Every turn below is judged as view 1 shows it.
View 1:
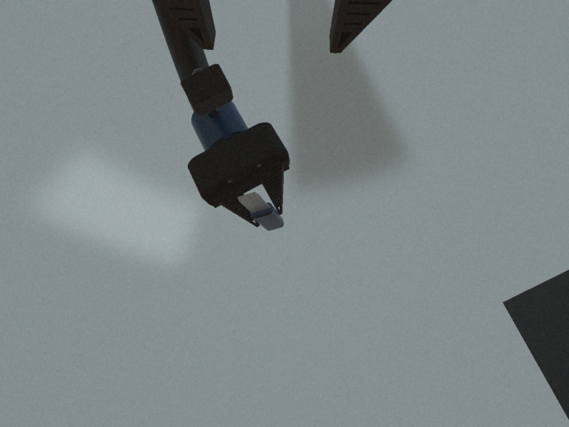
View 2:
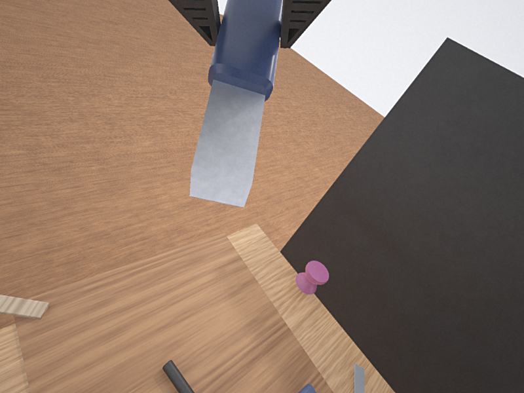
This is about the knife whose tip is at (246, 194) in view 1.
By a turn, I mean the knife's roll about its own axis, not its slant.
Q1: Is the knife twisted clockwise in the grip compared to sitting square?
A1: yes
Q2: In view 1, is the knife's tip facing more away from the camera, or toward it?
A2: toward
